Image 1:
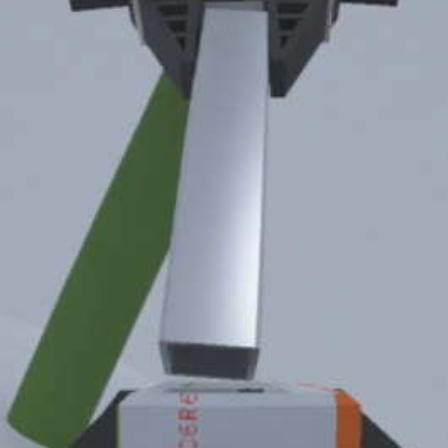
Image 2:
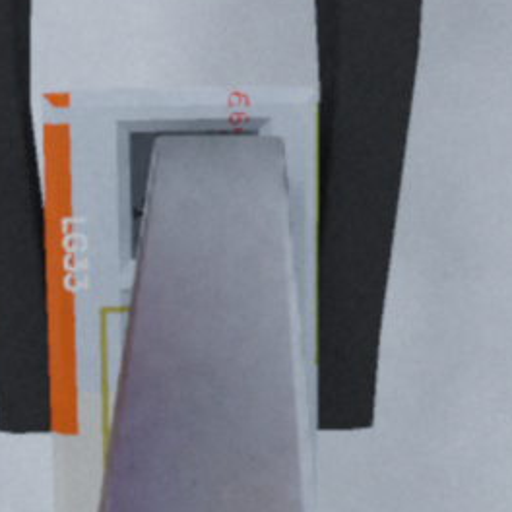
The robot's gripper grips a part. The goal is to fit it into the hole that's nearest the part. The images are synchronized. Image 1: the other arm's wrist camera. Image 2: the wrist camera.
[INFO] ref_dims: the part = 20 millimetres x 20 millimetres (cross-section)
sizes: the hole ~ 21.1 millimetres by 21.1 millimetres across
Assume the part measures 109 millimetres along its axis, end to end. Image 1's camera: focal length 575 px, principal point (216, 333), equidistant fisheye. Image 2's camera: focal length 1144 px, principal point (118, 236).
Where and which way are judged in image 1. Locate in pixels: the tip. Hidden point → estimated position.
(208, 362)

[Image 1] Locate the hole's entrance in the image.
(226, 390)

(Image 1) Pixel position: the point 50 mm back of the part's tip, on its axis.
(224, 175)

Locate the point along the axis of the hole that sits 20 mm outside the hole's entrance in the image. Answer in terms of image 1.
(225, 295)

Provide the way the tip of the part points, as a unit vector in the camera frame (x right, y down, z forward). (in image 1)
[-0.07, 0.91, -0.40]

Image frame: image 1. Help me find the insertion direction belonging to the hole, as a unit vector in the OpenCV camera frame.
[0.00, 1.00, -0.06]

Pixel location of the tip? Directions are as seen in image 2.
(219, 194)

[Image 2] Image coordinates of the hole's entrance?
(194, 196)

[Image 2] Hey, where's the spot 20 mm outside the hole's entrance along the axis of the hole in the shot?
(199, 212)

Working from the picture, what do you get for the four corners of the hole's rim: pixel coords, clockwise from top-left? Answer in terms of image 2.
(128, 132), (260, 130), (260, 259), (131, 261)

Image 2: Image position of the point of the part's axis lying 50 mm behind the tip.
(212, 385)

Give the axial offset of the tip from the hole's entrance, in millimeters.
5.8 mm

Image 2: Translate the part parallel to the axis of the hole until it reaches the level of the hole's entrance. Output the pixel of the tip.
(216, 190)

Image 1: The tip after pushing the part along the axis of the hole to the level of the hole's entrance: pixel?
(208, 390)

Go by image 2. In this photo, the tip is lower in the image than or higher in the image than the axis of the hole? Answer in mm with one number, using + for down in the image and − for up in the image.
-1.0

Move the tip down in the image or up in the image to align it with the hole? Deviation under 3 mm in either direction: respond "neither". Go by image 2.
neither

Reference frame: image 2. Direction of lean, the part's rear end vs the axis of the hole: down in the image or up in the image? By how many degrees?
down, 21 degrees

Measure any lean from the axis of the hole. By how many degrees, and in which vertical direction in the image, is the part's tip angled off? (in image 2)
21° up

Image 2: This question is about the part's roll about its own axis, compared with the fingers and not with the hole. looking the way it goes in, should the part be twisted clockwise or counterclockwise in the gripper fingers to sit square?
clockwise

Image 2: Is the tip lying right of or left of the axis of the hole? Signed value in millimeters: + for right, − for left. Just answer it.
3.6

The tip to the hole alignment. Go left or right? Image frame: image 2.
left

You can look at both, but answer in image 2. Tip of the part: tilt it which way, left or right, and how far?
4° to the left

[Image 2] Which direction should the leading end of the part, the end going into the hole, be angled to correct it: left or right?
left
